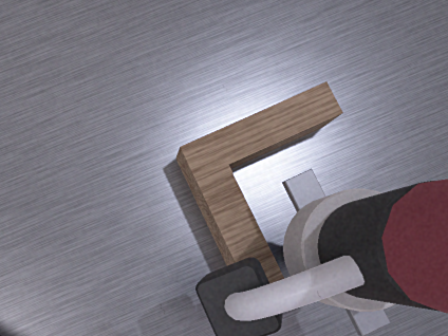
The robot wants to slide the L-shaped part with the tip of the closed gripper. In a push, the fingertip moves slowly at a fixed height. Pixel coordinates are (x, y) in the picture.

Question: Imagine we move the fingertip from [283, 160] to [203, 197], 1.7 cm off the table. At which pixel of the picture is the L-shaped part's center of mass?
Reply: [246, 178]

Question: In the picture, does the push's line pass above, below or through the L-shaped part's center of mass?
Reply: Through it

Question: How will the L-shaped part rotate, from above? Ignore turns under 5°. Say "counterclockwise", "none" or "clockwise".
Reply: none
